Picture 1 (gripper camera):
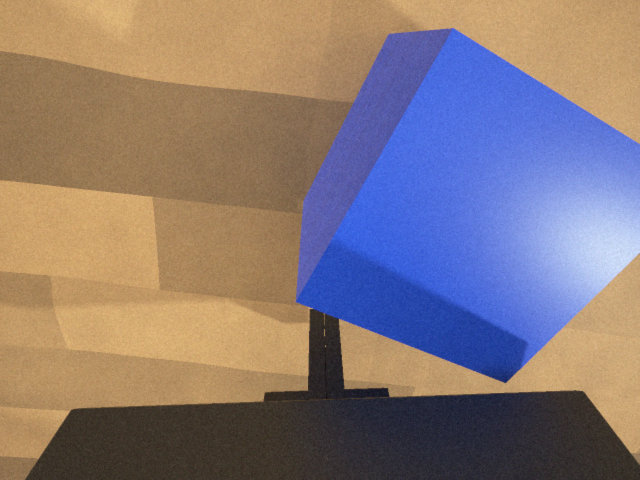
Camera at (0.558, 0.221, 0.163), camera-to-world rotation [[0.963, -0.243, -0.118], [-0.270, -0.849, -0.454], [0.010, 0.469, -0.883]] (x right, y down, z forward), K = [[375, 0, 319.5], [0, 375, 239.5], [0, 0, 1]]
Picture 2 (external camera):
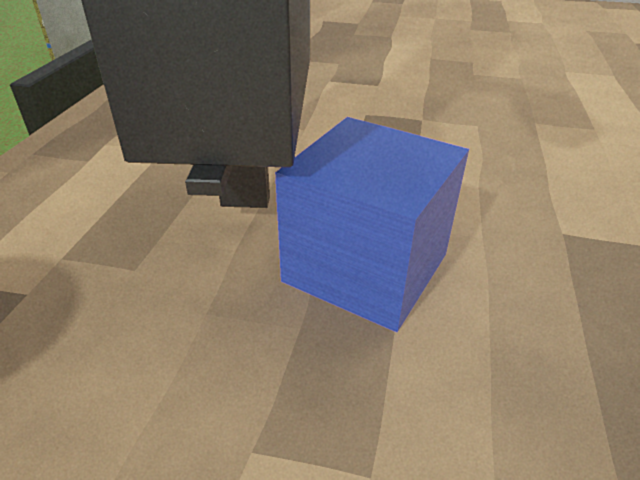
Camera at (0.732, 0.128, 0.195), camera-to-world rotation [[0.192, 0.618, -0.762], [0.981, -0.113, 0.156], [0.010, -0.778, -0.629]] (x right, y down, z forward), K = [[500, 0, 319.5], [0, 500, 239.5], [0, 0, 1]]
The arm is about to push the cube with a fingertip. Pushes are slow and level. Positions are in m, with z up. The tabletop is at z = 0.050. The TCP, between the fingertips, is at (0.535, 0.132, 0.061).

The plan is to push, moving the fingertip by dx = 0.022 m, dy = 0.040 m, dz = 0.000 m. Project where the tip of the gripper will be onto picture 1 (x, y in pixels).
(359, 218)

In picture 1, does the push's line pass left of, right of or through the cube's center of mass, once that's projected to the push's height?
Left of it

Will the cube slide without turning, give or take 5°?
No.
